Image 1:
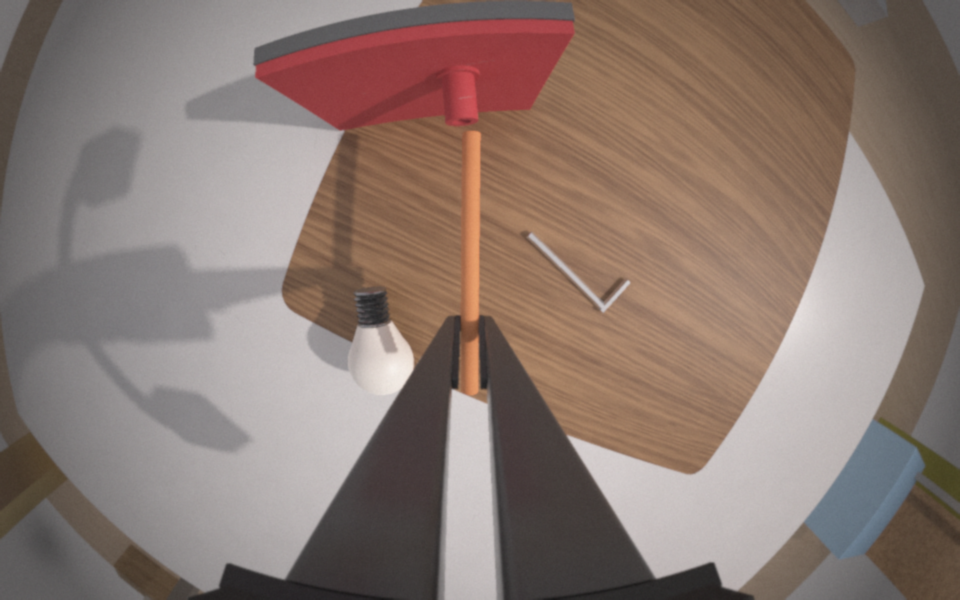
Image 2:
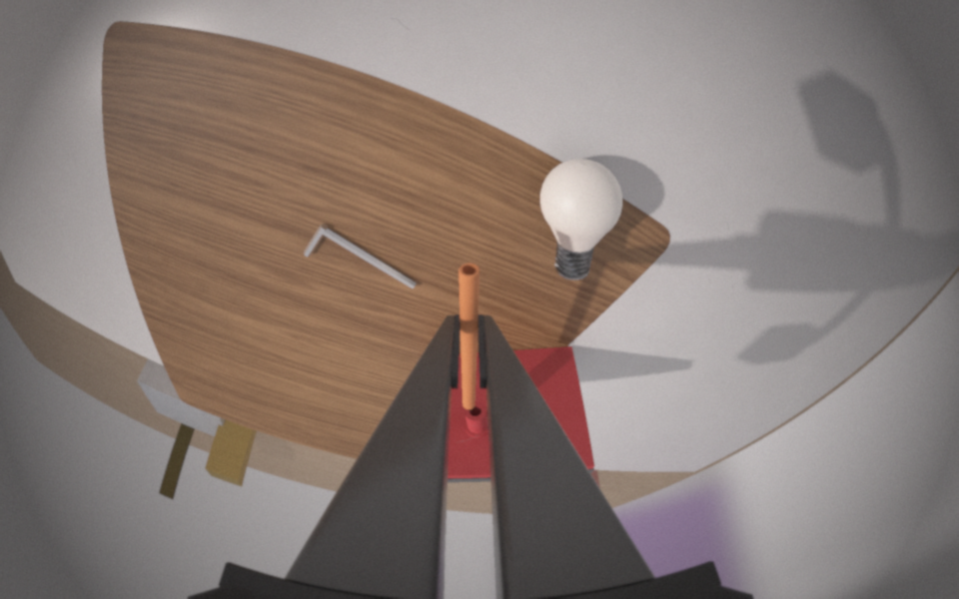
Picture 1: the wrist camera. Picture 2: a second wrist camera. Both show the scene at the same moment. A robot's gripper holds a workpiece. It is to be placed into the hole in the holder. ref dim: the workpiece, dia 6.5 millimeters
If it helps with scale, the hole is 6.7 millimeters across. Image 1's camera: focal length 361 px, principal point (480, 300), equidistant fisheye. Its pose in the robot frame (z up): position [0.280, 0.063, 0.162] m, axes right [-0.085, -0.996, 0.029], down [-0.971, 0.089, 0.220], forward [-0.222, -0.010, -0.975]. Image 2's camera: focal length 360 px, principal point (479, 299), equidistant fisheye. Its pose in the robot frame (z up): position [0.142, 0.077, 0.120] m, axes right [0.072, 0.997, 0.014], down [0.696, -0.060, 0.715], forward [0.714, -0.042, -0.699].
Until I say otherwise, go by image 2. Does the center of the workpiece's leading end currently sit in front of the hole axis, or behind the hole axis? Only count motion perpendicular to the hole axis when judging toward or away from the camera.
behind
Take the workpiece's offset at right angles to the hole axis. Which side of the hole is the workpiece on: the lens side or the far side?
the far side
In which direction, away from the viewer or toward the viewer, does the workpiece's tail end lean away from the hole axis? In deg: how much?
4° toward
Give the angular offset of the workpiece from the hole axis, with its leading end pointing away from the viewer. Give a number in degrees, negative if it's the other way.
4
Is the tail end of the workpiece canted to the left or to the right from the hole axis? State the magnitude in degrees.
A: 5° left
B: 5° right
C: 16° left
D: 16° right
B
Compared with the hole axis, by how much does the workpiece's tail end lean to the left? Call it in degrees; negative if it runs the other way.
-5
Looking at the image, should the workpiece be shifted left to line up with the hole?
No
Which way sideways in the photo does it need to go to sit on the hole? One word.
right
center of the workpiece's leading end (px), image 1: (471, 133)
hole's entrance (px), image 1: (461, 121)
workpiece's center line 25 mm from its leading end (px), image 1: (470, 200)
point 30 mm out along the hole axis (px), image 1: (468, 203)
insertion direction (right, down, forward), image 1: [-0.08, -0.97, -0.22]
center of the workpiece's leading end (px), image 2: (468, 404)
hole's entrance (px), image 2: (475, 410)
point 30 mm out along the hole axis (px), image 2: (470, 382)
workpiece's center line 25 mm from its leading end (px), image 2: (468, 381)
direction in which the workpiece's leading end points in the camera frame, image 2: [-0.02, 0.66, 0.75]
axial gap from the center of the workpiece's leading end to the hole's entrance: 4.1 mm
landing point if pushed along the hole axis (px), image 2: (469, 407)
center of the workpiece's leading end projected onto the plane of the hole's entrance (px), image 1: (470, 122)
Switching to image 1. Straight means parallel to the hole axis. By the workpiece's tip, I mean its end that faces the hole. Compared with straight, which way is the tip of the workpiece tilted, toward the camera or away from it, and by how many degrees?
Away from the camera, 3°
